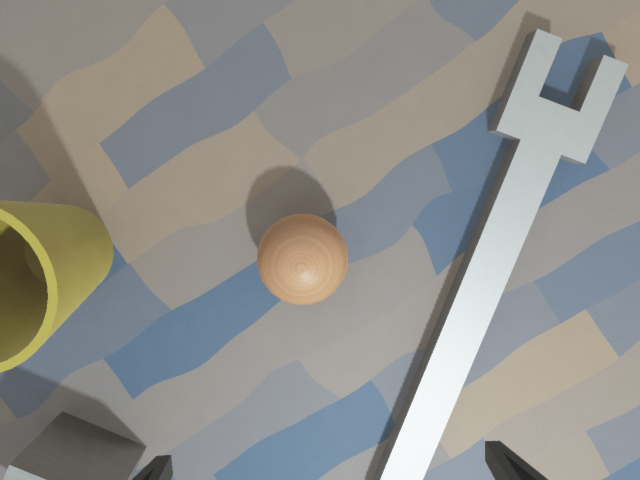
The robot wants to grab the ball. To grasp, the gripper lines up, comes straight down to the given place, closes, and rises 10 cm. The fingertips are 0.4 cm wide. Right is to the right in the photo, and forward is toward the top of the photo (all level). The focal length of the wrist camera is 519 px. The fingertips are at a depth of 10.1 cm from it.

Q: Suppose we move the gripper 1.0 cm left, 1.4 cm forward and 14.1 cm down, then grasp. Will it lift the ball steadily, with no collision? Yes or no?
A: Yes

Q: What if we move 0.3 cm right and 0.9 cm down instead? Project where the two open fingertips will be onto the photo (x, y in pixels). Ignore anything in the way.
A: (196, 440) and (484, 427)

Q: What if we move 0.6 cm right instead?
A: (203, 464) and (515, 450)

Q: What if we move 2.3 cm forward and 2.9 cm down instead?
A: (199, 306) and (452, 295)
